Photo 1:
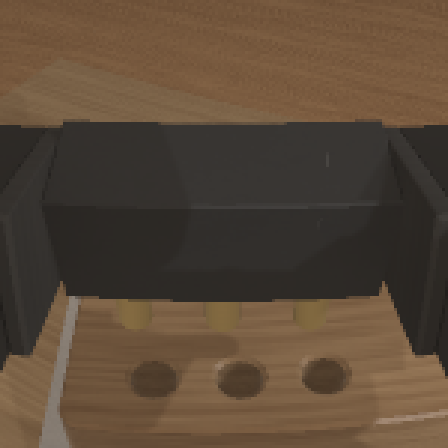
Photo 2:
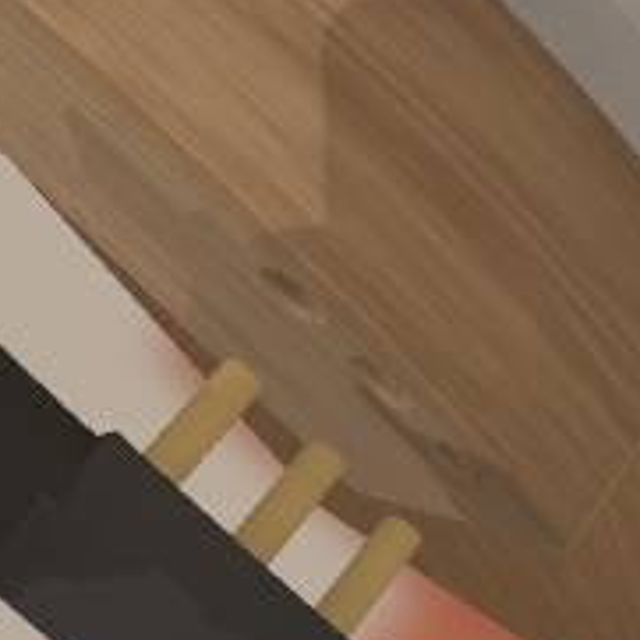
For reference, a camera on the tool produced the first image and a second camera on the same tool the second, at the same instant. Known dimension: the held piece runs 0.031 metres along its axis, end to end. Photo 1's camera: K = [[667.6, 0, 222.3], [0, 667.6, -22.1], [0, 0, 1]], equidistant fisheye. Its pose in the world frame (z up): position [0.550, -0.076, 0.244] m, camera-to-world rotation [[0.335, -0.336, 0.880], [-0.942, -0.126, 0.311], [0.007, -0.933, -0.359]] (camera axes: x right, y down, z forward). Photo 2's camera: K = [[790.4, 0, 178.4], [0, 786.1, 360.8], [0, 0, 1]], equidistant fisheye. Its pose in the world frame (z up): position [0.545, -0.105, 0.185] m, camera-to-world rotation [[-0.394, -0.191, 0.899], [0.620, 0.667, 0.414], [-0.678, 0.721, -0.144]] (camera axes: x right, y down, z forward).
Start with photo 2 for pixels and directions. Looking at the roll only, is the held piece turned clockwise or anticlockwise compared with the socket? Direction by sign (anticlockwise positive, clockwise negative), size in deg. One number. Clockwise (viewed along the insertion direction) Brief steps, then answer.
Across its leading end, its midline runs from (228, 359) to (415, 540)
Matched to the socket, that would run from (227, 360) to (416, 540)
So it's rolled about 1° clockwise
Answer: -1
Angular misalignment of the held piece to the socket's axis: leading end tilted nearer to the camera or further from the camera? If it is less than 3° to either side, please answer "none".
Further
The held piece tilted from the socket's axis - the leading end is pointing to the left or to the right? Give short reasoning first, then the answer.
Leading end at (327, 454)
20 mm back along its center line: (202, 607)
If it were straight, that would be at (194, 600)
The difference has a component of 9.8 px to the right
At about 10.09 px/mm, that's 9.8 / 10.09 = 1.0 mm
Its tail end leans asin(1.0 / 20) = 3° that way, so its leading end points to the left
Answer: Left
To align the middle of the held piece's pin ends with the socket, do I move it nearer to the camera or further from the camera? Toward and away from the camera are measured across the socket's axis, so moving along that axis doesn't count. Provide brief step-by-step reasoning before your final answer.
Photo 2: leading end at (327, 454), socket at (379, 383)
Photo 1: leading end at (222, 317), socket at (239, 377)
Let g be the gap along the axis, d the offset away from photo 2's camera, and s the offset to the right in photo 2
s ≈ 0.7 mm
In photo 2 it looks 9.0 mm out along the axis: 0.96 g + 0.29 d = 9.0
In photo 1 it looks 8.5 mm out along the axis: 0.57 g + 0.77 d - 0.29 s = 8.5
Solving: g = 7.7 mm, d = 5.6 mm
Answer: Nearer
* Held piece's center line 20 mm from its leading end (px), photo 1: (222, 229)
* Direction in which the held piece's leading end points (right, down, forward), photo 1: [0.00, 0.87, 0.49]
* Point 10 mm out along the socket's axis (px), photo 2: (312, 459)
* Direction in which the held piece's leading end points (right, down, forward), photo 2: [0.64, -0.71, 0.28]
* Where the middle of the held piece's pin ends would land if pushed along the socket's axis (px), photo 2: (374, 400)
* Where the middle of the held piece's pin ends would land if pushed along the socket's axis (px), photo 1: (222, 349)
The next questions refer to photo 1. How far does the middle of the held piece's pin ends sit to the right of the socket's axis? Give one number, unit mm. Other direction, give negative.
-2.5
